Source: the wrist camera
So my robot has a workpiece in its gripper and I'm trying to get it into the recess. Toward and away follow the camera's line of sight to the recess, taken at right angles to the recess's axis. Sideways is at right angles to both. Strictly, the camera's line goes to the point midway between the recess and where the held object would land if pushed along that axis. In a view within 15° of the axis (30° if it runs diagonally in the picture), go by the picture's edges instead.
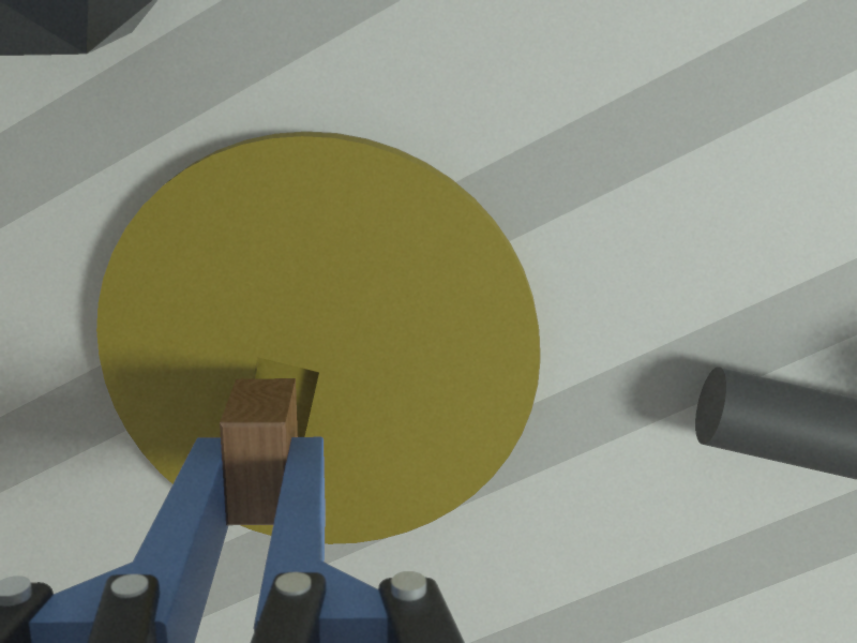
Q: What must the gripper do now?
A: Swing the workpiece's tail end 3 degrees left and 5 degrees away from the camera, pivoting on its leading end. Roll it 13 degrees clockwise, as seen from its tail end. Shift the workpiece 0.8 mm right. Then guide it straight in.
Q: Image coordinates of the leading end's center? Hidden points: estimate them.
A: [268, 425]
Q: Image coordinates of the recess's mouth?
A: [278, 411]
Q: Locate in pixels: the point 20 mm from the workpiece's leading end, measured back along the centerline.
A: [255, 474]
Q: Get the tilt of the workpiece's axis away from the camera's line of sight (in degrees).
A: 26 degrees
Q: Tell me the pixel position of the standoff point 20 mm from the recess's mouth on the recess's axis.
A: [257, 463]
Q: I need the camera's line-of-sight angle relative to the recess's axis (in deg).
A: 30 degrees
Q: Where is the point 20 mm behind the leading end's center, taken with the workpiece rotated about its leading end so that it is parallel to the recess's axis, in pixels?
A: [245, 480]
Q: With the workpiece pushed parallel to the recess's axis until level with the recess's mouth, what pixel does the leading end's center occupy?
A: [274, 411]
